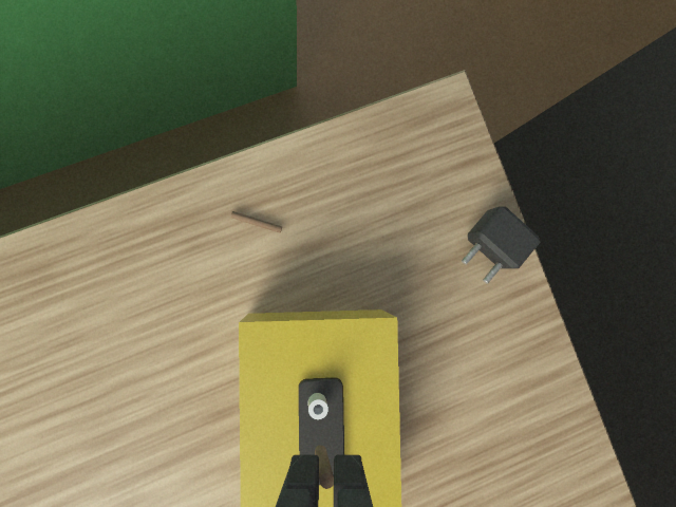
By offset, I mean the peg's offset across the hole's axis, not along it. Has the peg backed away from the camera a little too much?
No
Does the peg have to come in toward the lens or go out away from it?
out
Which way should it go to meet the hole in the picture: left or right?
Right
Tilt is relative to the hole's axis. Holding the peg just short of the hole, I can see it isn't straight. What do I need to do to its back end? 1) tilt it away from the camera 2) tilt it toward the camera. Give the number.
1
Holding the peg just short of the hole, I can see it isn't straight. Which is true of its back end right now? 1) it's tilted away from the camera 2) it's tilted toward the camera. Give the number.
2
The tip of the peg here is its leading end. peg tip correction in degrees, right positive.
2
